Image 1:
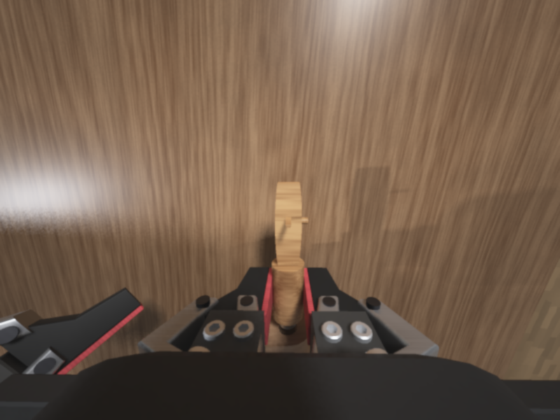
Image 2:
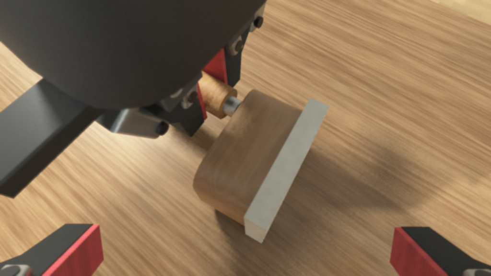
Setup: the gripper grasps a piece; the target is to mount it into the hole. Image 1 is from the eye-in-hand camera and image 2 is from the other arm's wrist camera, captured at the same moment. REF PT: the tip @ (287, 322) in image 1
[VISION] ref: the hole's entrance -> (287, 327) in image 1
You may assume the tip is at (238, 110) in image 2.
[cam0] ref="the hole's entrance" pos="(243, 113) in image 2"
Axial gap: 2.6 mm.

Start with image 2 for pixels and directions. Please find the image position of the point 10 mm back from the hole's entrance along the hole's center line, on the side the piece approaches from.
(223, 103)

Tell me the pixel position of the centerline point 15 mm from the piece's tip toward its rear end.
(209, 94)

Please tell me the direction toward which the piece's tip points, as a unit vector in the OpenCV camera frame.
[0.83, 0.49, -0.26]

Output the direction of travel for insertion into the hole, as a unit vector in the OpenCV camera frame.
[0.87, 0.43, -0.23]

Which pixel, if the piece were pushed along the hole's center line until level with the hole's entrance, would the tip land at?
(243, 112)

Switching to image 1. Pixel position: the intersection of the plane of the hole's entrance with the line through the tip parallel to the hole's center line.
(288, 327)

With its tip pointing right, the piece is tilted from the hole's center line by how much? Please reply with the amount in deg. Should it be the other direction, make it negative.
-4

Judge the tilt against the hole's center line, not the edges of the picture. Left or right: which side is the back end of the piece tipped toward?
Right

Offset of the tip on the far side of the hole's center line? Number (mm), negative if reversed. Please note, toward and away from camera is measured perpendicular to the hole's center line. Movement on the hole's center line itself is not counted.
0.0
